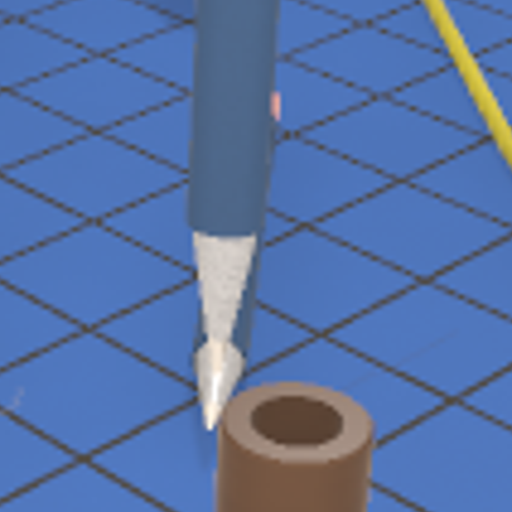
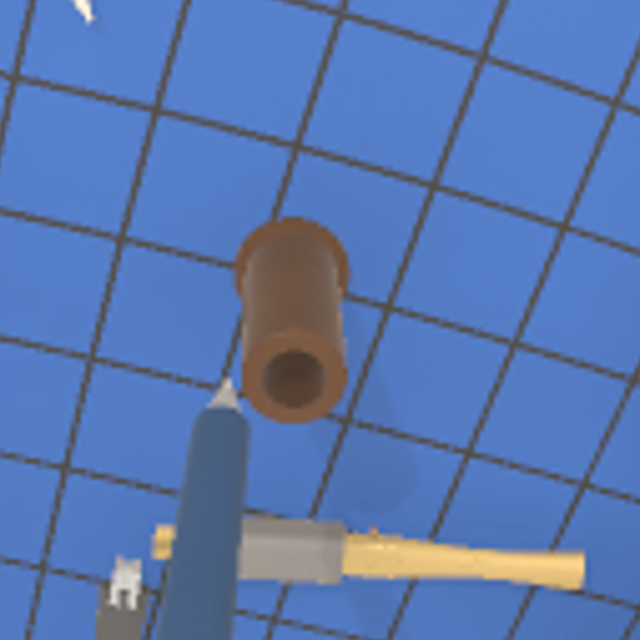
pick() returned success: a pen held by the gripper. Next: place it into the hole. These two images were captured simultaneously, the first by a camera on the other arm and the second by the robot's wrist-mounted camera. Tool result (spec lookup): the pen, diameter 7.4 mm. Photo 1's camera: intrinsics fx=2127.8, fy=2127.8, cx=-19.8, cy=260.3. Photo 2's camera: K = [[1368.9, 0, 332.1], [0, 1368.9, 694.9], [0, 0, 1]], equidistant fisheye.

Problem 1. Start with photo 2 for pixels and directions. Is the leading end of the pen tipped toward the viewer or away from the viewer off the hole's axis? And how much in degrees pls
Away, 4°
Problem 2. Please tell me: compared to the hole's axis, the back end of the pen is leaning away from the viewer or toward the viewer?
Toward
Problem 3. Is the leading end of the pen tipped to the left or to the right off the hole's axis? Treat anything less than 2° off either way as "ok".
ok
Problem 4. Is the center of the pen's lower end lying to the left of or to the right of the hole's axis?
Left
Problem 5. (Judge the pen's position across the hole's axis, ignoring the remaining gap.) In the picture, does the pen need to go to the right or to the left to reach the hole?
It needs to go to the right.
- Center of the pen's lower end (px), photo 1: (216, 373)
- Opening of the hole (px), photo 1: (296, 421)
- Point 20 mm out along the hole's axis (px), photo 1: (310, 233)
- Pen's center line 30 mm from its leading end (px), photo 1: (233, 77)
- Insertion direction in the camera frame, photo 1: [0.01, 0.88, 0.48]
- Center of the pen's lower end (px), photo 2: (228, 381)
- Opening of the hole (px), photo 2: (294, 379)
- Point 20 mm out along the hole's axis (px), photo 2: (295, 453)
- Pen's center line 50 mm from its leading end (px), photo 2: (202, 576)
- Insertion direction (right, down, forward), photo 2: [-0.03, -0.65, 0.76]
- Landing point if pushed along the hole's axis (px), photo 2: (228, 375)
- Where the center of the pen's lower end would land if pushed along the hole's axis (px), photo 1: (215, 390)
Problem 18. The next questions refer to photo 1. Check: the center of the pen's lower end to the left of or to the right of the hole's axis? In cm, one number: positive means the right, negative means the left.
-0.78
